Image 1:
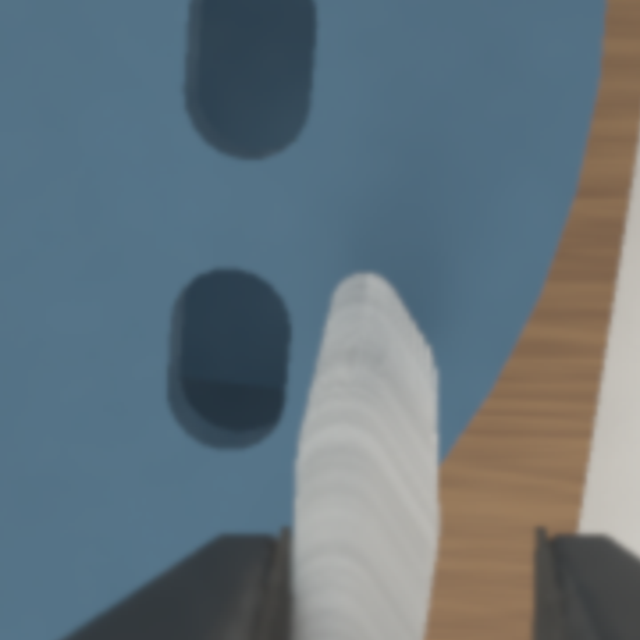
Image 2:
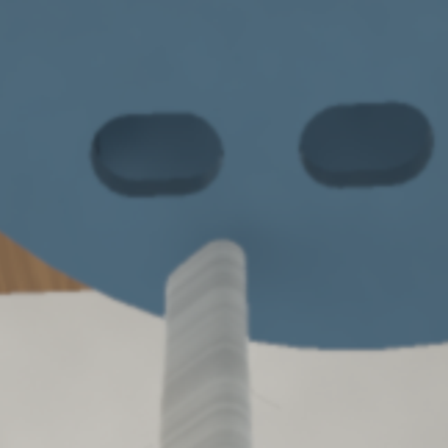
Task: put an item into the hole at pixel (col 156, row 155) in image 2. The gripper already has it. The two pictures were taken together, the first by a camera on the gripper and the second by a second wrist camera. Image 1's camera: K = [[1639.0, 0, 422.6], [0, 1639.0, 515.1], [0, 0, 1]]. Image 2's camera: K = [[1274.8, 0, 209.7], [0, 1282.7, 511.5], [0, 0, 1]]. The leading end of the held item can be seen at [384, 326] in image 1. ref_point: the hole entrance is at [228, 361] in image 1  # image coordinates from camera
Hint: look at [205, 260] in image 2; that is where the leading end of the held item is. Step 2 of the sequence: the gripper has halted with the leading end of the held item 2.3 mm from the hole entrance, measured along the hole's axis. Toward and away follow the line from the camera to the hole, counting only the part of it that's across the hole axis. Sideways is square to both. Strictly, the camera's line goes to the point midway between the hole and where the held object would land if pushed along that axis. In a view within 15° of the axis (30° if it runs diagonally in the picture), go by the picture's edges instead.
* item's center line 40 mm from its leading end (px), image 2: [204, 412]
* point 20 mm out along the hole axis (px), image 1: [191, 417]

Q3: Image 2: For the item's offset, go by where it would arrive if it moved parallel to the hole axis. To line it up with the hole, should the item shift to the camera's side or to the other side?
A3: the camera's side

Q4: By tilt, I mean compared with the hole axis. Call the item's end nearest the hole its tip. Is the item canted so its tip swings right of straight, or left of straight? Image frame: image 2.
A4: Left

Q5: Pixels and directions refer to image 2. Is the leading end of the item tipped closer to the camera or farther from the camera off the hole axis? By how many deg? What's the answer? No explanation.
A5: closer, 3°

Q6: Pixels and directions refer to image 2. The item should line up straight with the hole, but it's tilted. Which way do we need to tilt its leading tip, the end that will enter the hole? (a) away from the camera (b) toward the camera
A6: a
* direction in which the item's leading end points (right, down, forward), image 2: [0.00, -0.64, 0.76]
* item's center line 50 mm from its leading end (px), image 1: [369, 484]

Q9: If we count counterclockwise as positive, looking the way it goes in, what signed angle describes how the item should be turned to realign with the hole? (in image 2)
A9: -37°

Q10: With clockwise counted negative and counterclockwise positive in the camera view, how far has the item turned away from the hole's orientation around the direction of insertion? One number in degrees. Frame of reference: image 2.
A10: +37°
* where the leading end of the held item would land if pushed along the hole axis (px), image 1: [386, 321]
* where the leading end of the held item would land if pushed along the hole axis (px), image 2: [205, 254]
